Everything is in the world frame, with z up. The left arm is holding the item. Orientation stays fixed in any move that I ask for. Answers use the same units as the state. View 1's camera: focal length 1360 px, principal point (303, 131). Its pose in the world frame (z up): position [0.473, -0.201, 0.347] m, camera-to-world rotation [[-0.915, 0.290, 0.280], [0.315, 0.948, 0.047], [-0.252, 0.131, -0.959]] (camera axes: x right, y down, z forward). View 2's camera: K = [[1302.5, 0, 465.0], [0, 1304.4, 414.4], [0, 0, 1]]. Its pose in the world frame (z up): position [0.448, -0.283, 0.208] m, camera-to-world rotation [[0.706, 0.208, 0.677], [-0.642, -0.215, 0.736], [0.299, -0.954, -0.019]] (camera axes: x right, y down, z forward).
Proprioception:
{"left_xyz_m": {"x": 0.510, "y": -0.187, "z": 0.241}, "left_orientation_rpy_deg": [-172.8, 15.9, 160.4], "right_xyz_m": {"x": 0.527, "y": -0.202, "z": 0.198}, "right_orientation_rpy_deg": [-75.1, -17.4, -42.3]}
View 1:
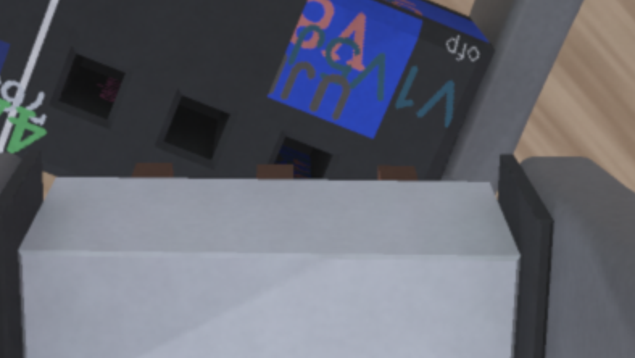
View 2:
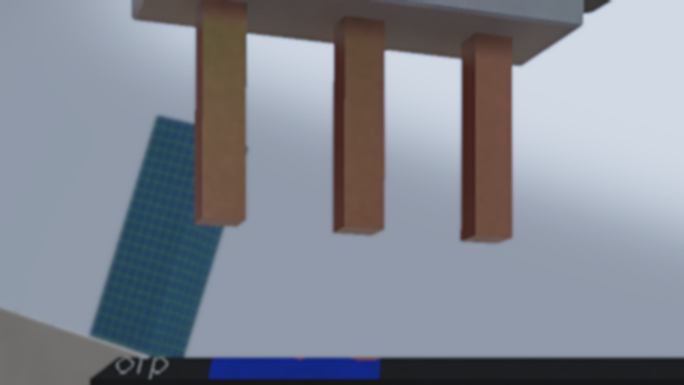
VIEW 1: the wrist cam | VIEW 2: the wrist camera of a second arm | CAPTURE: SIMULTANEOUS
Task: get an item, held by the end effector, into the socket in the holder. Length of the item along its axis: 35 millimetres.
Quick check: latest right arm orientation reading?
[-75.1, -17.4, -42.3]
